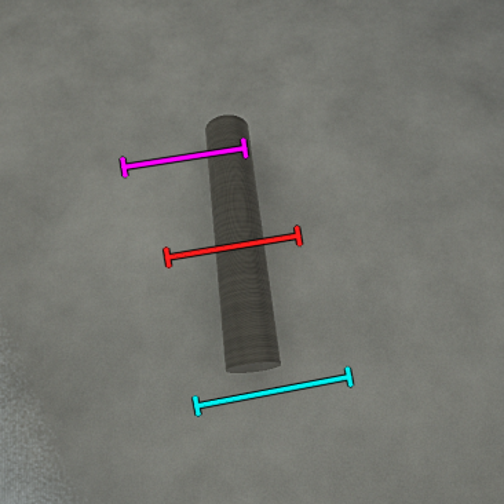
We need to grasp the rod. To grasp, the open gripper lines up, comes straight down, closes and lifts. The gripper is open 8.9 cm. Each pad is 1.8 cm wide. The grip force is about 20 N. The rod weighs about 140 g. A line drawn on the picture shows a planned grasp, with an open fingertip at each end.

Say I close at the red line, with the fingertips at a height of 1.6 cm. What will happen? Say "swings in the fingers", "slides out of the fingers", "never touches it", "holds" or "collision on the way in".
holds
